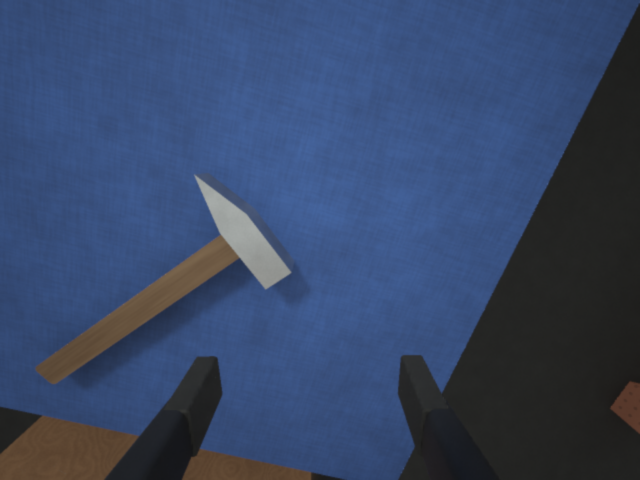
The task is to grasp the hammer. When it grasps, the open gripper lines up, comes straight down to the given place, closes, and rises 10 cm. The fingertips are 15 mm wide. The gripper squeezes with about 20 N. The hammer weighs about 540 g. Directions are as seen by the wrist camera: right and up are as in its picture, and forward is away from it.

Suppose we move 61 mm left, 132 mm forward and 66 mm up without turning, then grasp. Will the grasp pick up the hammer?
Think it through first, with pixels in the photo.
Open fingertips: [205, 219] and [281, 218]
Their height above the table: 12 mm
Way in: clear.
The fingers overlap it by 15 mm from their tips.
Width at the pads: 36 mm
Once gripped, the pads press on it about 10° from head-on.
Weight: about 540 g
Center of mass: [234, 247], 25 mm horizontally from the middle of where it's gripped
The pads can hold that.
Answer: Yes.
